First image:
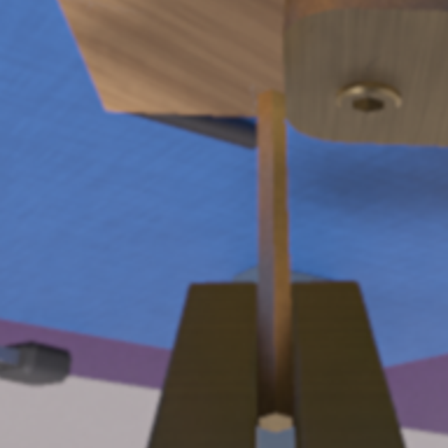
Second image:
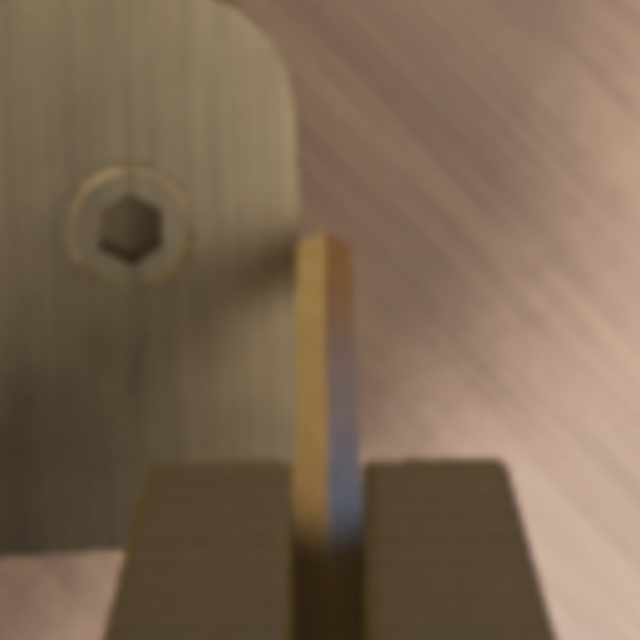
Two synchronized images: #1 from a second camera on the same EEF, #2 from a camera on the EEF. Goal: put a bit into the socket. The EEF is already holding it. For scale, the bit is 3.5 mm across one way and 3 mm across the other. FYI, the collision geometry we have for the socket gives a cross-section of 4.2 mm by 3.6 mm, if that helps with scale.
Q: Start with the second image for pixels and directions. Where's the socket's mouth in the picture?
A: (130, 229)
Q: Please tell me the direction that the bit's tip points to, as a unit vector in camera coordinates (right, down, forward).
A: [0.00, -0.40, 0.92]
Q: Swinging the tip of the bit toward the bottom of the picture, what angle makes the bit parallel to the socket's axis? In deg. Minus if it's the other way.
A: 20
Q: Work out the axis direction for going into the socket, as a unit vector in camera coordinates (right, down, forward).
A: [-0.06, -0.06, 1.00]
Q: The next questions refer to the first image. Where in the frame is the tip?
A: (271, 98)
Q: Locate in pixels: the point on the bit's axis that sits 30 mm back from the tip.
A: (274, 336)
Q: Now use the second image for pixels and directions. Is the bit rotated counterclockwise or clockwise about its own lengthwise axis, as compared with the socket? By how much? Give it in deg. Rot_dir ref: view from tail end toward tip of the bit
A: Clockwise, 1°
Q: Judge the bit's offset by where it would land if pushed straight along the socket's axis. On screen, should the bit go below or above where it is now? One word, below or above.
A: above
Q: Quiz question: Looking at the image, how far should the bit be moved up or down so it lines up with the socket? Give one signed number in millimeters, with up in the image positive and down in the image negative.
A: +1.6 mm
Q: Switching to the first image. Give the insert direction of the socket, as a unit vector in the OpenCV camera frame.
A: [0.06, -0.89, 0.45]
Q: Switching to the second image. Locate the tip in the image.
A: (324, 257)
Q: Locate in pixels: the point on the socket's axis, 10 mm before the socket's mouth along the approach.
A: (124, 259)
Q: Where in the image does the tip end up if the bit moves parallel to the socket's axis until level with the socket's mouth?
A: (323, 255)
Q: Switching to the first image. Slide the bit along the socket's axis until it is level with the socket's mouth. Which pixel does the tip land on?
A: (272, 93)
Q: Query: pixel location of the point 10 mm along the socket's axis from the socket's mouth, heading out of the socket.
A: (367, 188)
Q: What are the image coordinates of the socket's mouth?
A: (368, 104)
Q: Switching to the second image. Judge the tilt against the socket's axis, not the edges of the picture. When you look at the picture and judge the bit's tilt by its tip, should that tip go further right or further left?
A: The tip should go further left.
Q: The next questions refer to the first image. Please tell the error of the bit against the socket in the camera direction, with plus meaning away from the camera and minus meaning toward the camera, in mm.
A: -1.9 mm
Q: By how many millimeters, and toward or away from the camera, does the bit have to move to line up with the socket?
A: 1.9 mm away from the camera.
